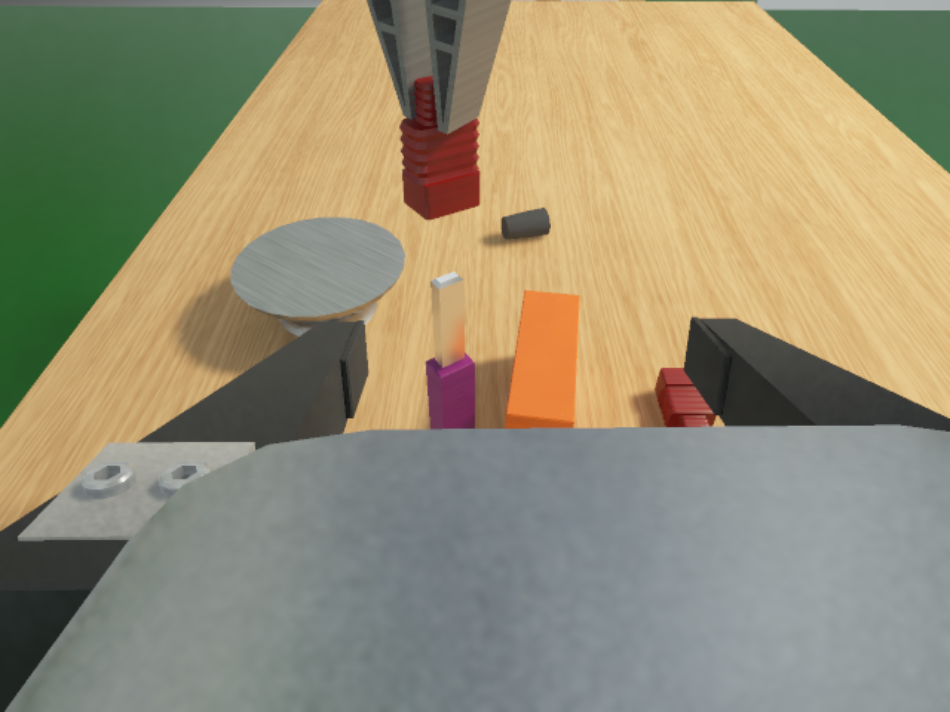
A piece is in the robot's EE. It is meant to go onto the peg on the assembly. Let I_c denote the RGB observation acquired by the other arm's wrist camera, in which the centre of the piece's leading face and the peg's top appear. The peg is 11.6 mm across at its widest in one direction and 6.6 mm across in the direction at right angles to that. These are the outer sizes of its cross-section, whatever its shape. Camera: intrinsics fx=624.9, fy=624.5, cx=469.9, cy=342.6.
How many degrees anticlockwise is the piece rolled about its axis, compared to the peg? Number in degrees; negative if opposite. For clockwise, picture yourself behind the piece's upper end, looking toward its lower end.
-0.5
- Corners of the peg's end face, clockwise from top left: x=435, y=278, x=453, y=271, x=458, y=275, x=440, y=283
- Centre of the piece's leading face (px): x=441, y=204
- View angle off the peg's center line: 53.6 degrees
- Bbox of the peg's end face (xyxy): [435, 271, 458, 283]
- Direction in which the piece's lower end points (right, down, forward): [0.00, 0.78, 0.62]
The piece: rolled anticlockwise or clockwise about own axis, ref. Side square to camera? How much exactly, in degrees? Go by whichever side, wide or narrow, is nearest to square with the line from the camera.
30.2 degrees anticlockwise
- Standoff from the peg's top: 31.2 mm
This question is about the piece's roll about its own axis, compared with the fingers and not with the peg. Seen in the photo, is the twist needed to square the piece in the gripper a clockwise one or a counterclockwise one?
It's a counterclockwise twist.
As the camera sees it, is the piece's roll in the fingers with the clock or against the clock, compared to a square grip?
with the clock
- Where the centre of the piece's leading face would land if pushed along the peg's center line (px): x=444, y=273
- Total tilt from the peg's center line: 3.9 degrees
